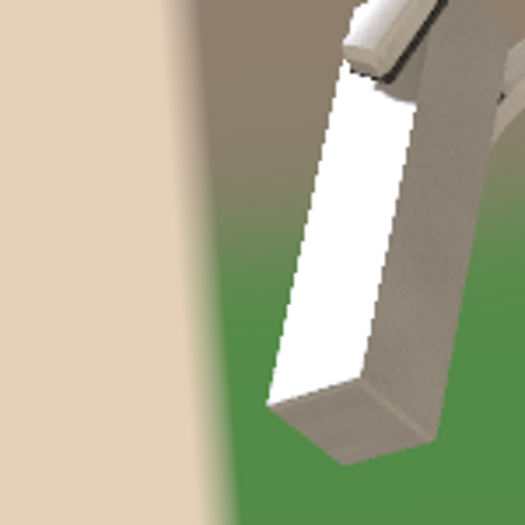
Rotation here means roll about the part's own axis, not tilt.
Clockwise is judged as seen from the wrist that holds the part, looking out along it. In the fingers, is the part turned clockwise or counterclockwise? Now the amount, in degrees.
10° clockwise

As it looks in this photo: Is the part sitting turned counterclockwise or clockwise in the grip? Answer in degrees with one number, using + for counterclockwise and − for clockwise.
10

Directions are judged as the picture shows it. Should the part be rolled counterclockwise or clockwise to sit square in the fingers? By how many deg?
10° clockwise
